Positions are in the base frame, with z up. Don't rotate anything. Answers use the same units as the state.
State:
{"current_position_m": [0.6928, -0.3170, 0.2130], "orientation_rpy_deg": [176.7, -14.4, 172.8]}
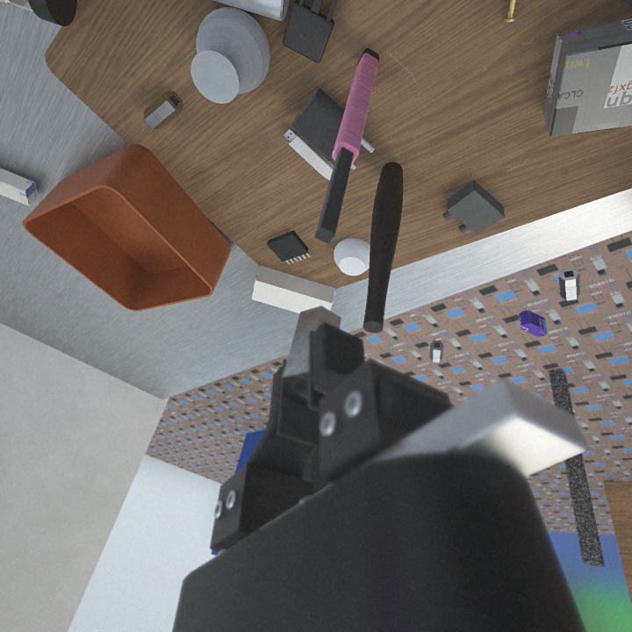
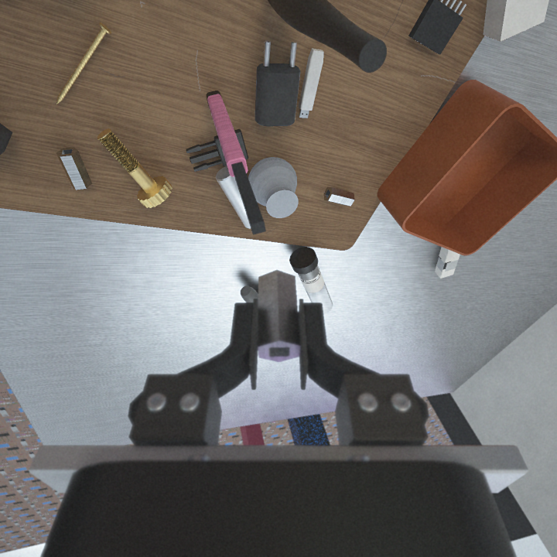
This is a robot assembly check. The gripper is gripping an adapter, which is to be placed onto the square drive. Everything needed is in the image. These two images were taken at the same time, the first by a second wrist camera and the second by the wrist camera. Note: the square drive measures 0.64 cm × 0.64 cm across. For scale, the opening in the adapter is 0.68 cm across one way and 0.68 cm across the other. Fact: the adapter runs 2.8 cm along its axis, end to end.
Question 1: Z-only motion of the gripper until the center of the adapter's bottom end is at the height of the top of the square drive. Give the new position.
[0.6928, -0.3170, 0.1737]
